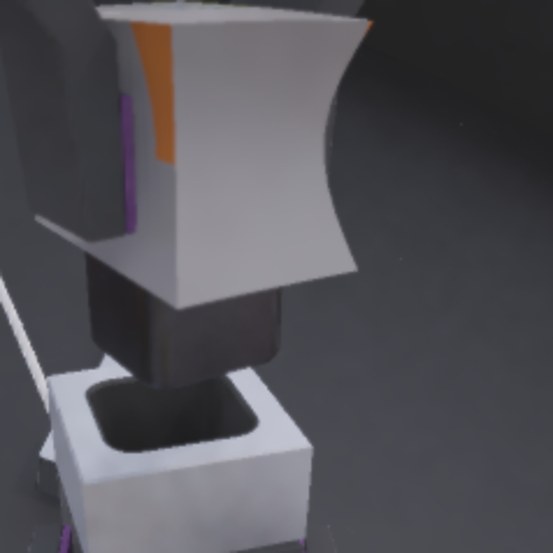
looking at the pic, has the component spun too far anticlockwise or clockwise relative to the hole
anticlockwise
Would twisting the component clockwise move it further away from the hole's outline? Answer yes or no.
No
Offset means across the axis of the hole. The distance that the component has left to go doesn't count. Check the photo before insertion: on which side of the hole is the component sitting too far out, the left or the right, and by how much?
The right, 2.1 mm
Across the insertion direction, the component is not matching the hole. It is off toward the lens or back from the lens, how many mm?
Toward the lens, 6.9 mm.
